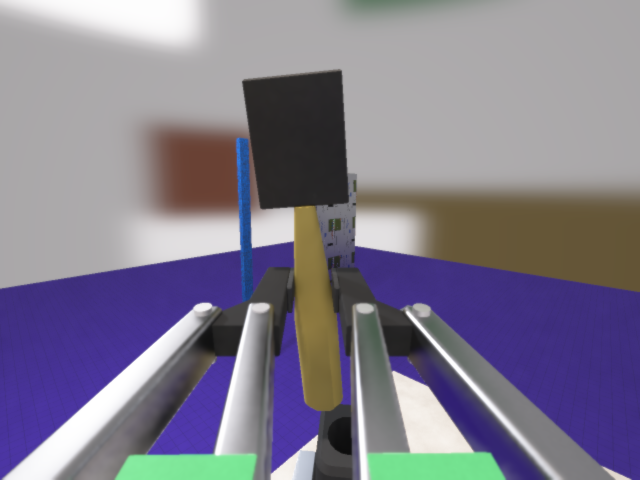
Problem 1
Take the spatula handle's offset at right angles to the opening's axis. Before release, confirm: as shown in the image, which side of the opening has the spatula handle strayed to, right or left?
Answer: Left
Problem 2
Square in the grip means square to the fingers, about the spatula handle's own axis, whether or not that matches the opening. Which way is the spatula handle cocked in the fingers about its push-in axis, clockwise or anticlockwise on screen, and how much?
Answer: clockwise, 4°
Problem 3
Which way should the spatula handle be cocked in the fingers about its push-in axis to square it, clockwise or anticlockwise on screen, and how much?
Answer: anticlockwise, 4°
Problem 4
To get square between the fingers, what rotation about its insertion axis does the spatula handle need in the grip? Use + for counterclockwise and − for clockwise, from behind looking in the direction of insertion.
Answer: 4°
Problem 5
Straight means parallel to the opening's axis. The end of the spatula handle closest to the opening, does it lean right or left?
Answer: It leans right.
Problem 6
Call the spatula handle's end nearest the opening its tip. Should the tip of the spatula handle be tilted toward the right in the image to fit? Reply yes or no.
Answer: no
